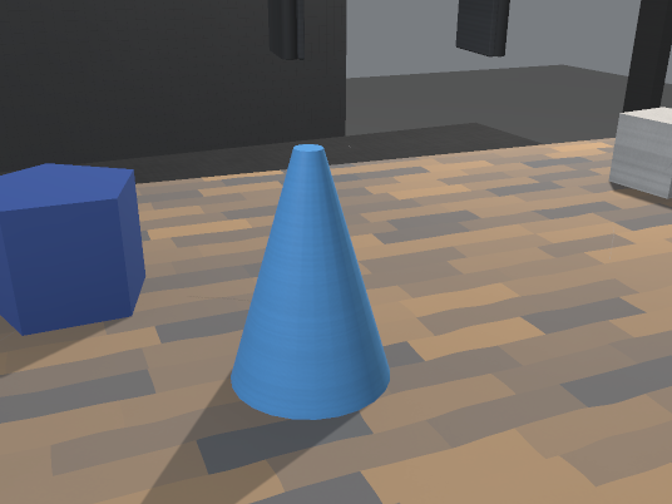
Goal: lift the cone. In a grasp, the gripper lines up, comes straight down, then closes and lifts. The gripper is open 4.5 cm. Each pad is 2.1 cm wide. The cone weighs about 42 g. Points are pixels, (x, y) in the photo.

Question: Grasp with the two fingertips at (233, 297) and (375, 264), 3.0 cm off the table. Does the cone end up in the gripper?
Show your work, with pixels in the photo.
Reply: Way in: clear.
The fingers overlap it by 3.8 cm from their tips.
Width at the pads: 2.9 cm
Once gripped, the pads press on it about 15° from head-on.
Weight: about 42 g
Center of mass: (310, 312), 0.1 cm horizontally from the middle of where it's gripped
The pads can hold that.
Answer: Yes.
